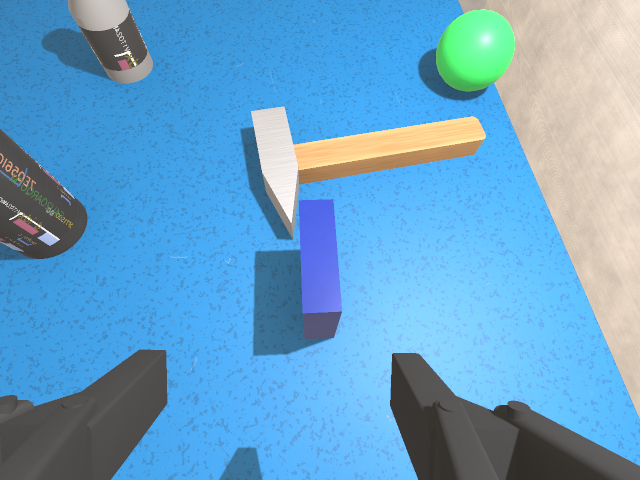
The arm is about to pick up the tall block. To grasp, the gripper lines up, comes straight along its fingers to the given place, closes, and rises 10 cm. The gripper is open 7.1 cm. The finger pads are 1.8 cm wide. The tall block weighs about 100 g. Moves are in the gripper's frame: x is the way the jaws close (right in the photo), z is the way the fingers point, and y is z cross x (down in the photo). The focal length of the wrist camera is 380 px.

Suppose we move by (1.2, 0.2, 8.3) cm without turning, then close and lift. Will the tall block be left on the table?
No.

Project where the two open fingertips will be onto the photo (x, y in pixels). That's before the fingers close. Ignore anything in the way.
(249, 309) and (381, 311)
